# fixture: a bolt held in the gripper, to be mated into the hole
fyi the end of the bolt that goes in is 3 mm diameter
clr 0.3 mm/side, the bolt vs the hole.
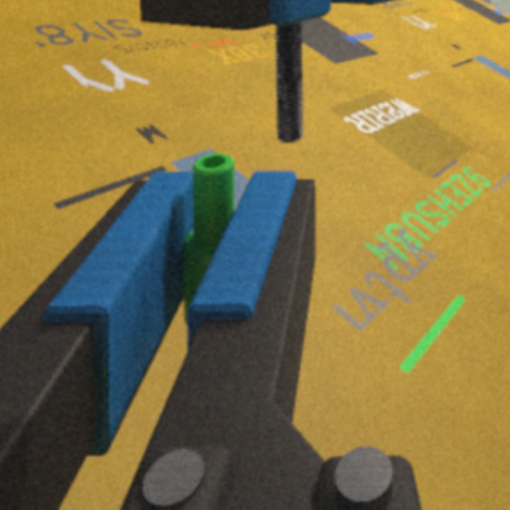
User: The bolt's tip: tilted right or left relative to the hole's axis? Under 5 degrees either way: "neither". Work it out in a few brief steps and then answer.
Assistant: Tip at [290, 136]
10 mm back along its center line: [288, 50]
If it were straight, that would be at [289, 48]
The difference has a component of 1.3 px left
At about 9.26 px/mm, that's 1.3 / 9.26 = 0.1 mm
Its rear end leans asin(0.1 / 10) = 1° that way, so its tip points right
Answer: neither
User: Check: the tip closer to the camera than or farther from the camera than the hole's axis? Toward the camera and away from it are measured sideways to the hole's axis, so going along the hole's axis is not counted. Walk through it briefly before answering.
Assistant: Tip at [290, 136], hole at [213, 161]
Gap along the axis ≈ 16.4 mm
Pushed straight in, it lands at [290, 278]
Its miss has a component of 124.9 px closer to the camera
Scale that way ≈ 4.38 px/mm
Offset = 124.9 / 4.38 = 28.5 mm
Answer: closer
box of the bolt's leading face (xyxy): [276, 129, 303, 144]
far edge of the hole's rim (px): [213, 155]
